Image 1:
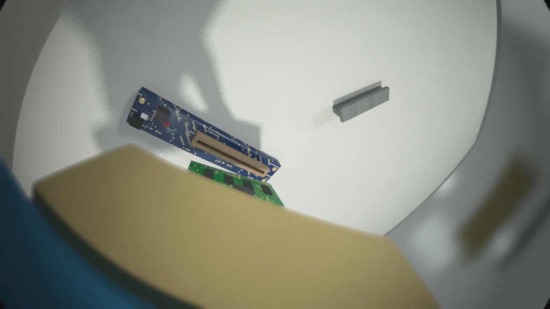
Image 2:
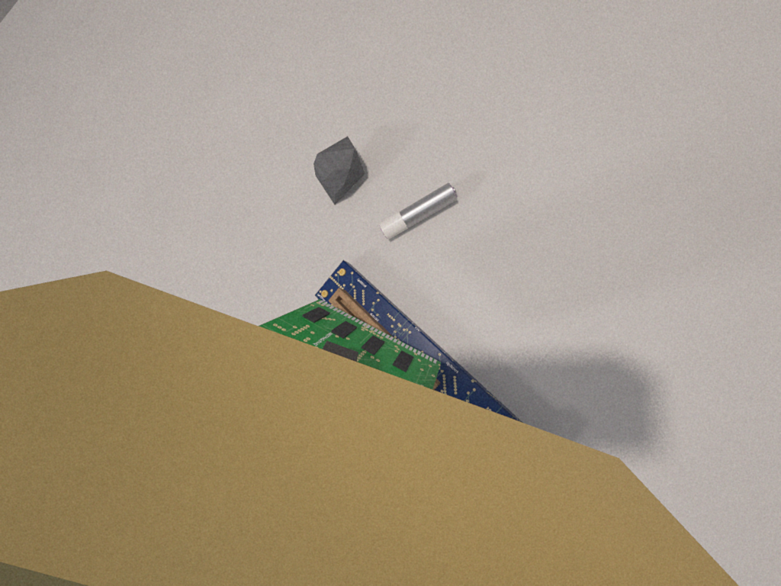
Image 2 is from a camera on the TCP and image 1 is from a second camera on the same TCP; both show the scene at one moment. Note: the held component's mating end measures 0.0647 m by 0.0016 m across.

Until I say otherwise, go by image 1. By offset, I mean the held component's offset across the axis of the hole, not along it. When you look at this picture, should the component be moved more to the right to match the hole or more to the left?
right
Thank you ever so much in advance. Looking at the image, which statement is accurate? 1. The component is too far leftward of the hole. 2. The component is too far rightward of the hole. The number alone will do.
1
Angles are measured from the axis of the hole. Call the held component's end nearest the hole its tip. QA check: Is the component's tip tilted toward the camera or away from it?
The tip is tilted 20° away from the camera.
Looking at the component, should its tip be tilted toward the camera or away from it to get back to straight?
toward
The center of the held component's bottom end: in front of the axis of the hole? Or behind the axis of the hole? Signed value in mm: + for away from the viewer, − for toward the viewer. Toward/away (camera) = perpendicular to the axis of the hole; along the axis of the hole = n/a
3.7
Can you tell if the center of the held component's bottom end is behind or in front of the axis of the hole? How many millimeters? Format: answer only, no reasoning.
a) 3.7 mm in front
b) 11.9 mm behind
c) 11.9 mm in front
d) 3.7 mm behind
d
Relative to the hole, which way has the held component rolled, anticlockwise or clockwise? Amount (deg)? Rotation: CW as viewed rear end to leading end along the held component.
13° anticlockwise
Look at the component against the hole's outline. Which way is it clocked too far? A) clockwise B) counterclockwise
B
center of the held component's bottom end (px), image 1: [231, 173]
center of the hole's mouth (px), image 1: [233, 159]
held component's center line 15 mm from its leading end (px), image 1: [233, 181]
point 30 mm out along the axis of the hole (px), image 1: [240, 185]
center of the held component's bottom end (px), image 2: [377, 330]
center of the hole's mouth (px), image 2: [378, 339]
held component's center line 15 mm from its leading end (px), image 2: [366, 341]
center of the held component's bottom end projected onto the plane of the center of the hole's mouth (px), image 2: [386, 331]
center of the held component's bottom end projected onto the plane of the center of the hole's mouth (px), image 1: [229, 163]
